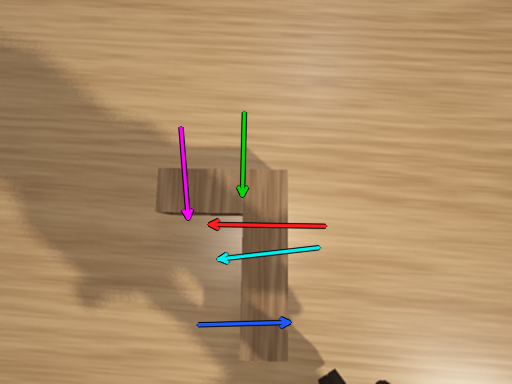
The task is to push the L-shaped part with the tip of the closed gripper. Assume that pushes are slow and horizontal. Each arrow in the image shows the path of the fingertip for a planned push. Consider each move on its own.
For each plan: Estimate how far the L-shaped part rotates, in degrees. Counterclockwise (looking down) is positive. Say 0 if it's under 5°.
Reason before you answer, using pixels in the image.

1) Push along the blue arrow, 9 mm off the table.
Center of mass: (244, 236)
Path: (198, 324) to (289, 322)
Looking along the push, its line passes 54 mm right of the center of mass.
Pushing on the right turns it counterclockwise.
Answer: 28

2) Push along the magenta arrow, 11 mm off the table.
Center of mass: (244, 236)
Path: (180, 127) to (188, 218)
Looking along the push, its line passes 35 mm right of the center of mass.
Pushing on the right turns it counterclockwise.
Answer: 25
